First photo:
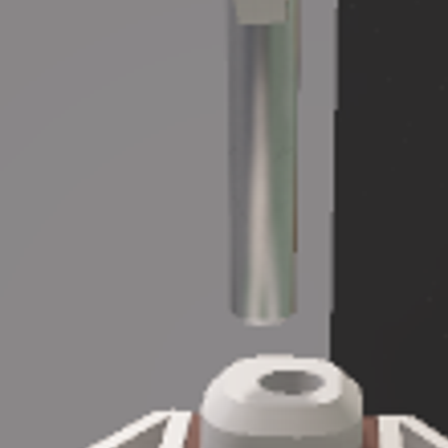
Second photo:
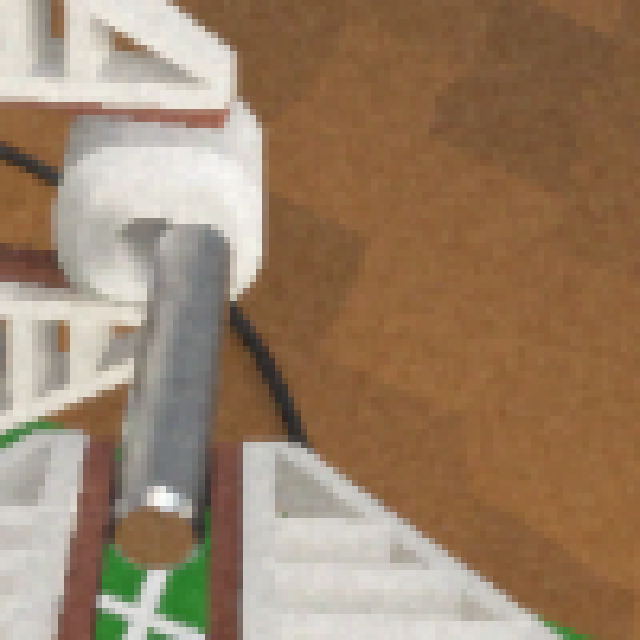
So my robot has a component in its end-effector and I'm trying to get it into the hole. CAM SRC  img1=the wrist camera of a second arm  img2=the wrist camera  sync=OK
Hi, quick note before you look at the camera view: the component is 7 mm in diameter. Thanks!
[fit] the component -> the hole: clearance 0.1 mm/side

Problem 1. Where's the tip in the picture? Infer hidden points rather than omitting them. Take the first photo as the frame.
(262, 316)
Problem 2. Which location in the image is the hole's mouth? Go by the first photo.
(291, 381)
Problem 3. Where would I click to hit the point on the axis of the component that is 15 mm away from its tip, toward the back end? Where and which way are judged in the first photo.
(262, 176)
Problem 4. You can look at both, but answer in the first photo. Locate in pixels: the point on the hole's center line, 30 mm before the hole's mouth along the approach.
(296, 87)
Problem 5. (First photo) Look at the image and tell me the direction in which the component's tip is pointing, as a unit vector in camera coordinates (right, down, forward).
[-0.01, 0.91, 0.41]
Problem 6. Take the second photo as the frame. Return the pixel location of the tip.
(195, 253)
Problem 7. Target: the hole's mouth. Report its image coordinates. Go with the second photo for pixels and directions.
(151, 251)
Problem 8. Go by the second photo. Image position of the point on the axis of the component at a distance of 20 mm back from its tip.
(177, 379)
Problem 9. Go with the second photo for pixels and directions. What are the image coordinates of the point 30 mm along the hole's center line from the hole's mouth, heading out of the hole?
(130, 443)
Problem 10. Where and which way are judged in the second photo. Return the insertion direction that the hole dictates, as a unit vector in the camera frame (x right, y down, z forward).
[0.03, -0.55, 0.83]
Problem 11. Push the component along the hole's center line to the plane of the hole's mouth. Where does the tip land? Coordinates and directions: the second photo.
(197, 221)
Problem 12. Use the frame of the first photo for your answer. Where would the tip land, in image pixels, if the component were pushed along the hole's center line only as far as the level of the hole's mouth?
(262, 367)
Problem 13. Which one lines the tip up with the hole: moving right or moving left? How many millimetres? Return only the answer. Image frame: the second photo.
4 mm left
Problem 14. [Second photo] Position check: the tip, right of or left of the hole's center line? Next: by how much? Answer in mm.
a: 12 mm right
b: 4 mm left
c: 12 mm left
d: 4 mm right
d
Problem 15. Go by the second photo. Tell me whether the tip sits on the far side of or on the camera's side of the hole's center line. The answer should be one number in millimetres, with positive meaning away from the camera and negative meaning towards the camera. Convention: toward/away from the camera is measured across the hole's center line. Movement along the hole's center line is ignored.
-3
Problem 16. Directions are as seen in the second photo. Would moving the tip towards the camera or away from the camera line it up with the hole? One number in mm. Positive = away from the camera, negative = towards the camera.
3
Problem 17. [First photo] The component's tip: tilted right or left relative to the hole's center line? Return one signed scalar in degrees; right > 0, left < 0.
0
